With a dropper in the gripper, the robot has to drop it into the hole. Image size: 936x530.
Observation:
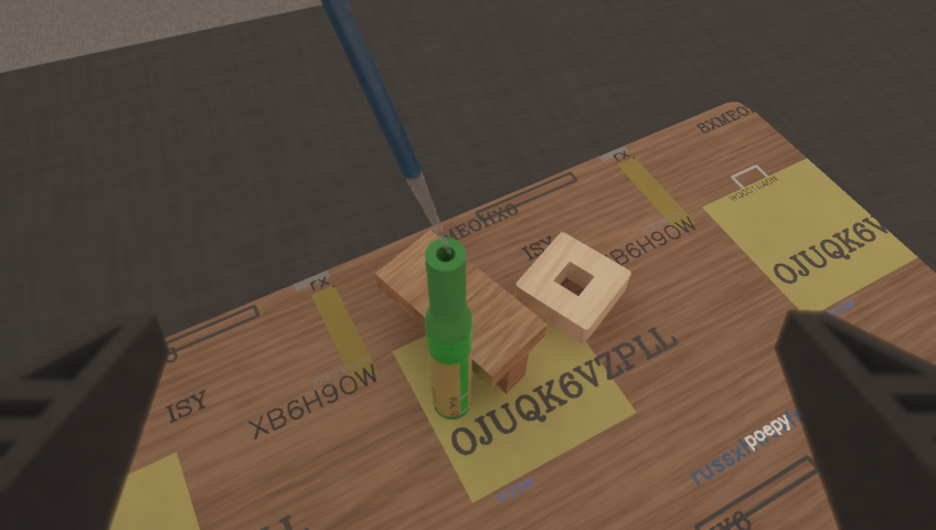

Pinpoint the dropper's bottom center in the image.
[449, 253]
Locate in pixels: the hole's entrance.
[445, 254]
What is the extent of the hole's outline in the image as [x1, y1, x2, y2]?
[435, 246, 455, 262]
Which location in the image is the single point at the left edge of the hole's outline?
[435, 254]
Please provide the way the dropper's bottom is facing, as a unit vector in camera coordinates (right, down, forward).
[0.31, 0.69, 0.65]
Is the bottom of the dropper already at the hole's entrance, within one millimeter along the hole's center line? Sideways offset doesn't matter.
Yes
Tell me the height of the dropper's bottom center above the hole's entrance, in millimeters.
0.3
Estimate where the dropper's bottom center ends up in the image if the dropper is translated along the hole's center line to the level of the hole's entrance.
[449, 254]
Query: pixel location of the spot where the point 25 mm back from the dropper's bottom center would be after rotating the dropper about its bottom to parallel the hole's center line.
[447, 202]
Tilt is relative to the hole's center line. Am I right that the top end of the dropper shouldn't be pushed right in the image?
No
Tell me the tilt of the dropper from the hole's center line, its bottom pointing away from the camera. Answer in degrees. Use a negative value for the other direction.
-13.0
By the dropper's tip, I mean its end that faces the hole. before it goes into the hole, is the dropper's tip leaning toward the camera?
yes
